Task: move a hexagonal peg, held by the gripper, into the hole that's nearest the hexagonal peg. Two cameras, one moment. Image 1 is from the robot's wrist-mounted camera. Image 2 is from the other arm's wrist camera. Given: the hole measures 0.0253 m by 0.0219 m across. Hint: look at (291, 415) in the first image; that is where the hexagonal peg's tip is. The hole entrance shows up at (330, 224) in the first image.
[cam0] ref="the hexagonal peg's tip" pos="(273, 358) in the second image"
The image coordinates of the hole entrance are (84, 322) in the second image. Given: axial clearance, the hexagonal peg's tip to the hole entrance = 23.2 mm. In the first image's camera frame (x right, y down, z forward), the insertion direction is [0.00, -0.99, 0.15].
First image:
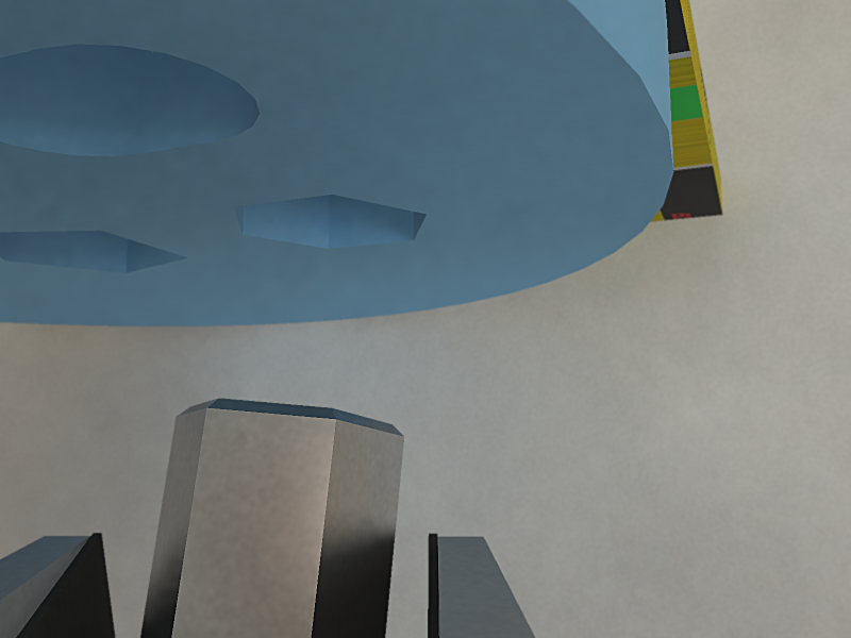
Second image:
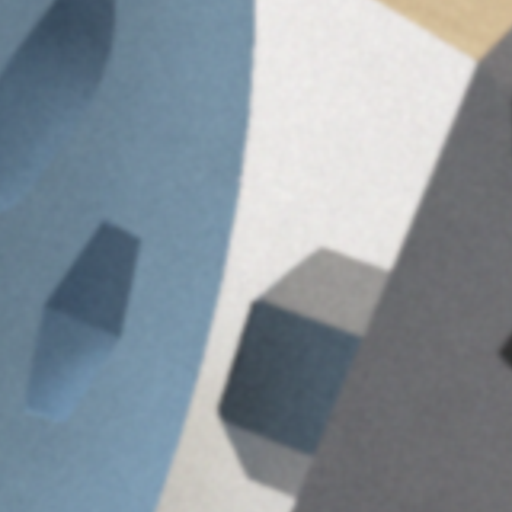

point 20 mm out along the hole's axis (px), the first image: (327, 390)
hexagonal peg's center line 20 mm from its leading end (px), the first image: (266, 609)
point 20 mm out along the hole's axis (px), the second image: (248, 391)
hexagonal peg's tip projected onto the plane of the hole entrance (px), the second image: (77, 278)
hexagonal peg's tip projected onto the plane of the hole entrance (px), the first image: (296, 207)
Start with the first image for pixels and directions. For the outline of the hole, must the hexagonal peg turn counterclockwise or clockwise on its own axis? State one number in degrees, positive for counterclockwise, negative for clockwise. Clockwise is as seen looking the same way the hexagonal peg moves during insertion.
22.0
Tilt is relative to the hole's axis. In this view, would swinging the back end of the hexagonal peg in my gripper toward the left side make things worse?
Yes
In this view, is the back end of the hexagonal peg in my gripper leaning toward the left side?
Yes
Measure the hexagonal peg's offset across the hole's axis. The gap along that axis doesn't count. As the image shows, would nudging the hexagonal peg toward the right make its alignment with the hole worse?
No
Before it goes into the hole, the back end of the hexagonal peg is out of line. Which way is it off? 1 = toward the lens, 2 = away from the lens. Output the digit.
1
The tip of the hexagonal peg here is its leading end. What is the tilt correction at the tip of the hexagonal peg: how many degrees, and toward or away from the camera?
4.9° toward the camera
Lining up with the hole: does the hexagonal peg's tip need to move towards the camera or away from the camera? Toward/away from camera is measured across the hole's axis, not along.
away
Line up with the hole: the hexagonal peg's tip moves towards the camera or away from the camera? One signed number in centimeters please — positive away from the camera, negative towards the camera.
0.69
